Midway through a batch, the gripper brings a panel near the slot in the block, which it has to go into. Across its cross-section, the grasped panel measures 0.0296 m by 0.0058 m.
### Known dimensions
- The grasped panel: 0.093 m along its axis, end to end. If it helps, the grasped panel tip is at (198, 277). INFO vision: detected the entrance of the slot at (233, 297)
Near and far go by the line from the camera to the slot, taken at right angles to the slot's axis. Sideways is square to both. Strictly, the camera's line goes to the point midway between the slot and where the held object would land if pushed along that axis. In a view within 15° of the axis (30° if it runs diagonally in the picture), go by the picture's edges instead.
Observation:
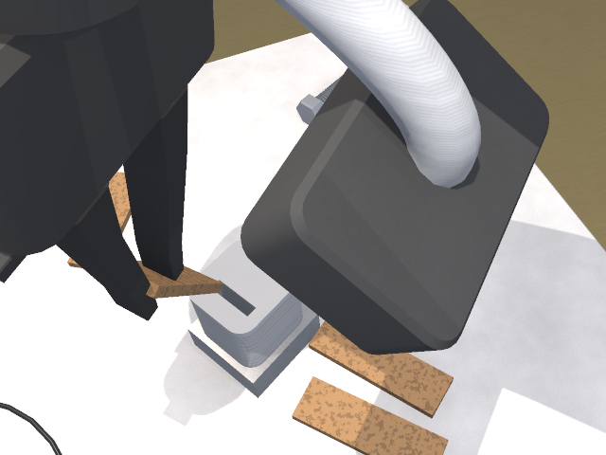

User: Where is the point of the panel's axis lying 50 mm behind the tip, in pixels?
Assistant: (165, 278)

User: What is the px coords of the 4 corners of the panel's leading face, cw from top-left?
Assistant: (177, 262), (223, 283), (219, 292), (173, 272)

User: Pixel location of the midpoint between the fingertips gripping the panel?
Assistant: (150, 285)

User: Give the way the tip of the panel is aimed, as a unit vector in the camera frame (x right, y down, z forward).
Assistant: [0.17, 0.07, 0.98]

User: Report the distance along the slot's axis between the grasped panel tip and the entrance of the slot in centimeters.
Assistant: 2.7 cm

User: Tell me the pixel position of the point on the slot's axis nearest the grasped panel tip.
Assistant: (225, 273)

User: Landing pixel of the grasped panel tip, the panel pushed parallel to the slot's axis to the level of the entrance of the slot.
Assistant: (207, 301)

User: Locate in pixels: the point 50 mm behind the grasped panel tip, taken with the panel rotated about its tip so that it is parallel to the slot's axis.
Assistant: (178, 225)

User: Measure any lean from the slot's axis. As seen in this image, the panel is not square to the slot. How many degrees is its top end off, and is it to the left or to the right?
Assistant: 17 degrees, to the left

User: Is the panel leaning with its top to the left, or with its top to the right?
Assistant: Top to the left

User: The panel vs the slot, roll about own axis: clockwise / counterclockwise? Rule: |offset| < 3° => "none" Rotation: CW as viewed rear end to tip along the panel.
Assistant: Counterclockwise

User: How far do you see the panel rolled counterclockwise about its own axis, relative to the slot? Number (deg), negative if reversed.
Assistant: 14

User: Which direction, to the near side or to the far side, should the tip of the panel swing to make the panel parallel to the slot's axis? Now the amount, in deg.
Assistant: Near side, 28°

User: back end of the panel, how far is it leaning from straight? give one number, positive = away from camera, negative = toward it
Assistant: -28°

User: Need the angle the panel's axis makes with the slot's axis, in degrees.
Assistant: 32°
